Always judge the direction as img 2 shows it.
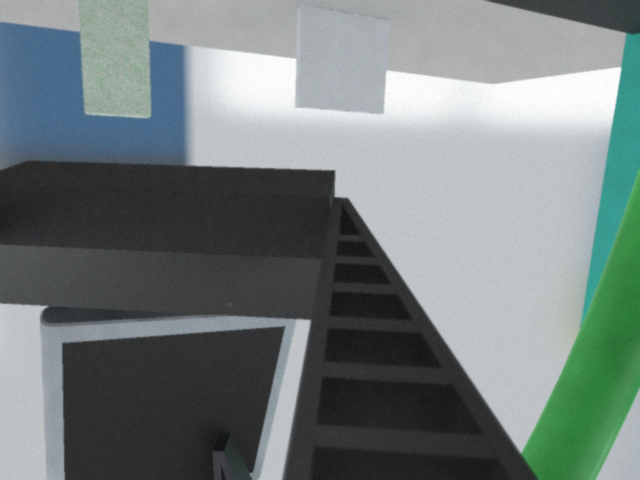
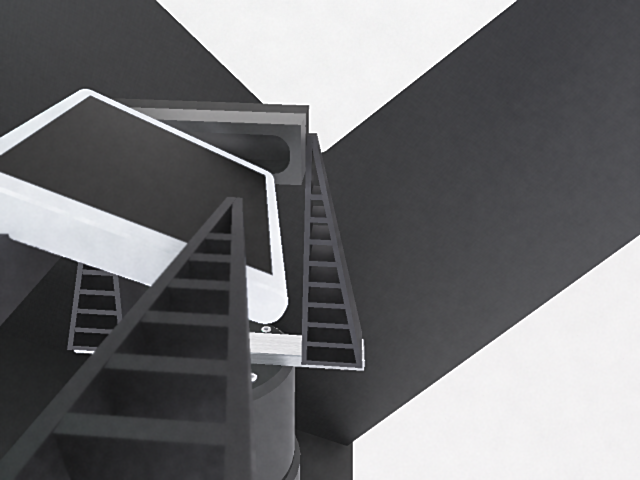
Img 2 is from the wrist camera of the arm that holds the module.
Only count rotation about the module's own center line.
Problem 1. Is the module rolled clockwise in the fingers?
Yes
